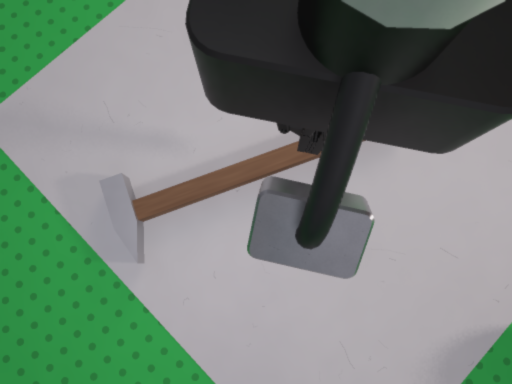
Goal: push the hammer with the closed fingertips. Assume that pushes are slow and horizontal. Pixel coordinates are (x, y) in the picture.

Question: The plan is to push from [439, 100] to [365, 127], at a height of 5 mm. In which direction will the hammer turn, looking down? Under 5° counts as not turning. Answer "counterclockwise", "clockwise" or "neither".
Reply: neither
